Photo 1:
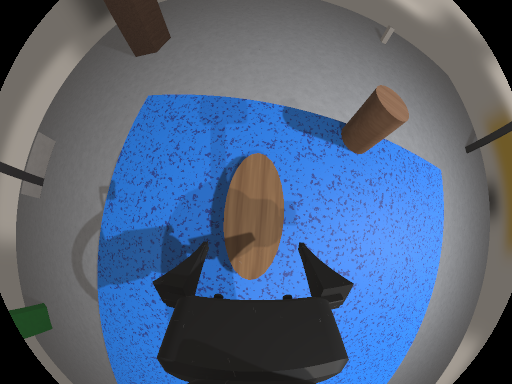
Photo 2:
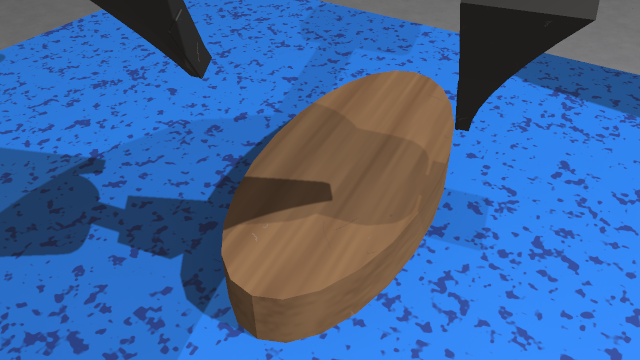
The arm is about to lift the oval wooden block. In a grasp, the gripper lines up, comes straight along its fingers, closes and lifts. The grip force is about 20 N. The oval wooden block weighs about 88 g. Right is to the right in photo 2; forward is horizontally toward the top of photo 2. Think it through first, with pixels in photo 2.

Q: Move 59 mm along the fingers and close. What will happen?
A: Open fingertips: (263, 152) and (452, 197)
Their height above the table: 11 mm
Way in: clear.
The fingers overlap it by 13 mm from their tips.
Width at the pads: 64 mm
Once gripped, the pads press on it head-on.
Weight: about 88 g
Center of mass: (352, 176)
The pads can hold that.
Answer: It's held firmly, and lifts cleanly.
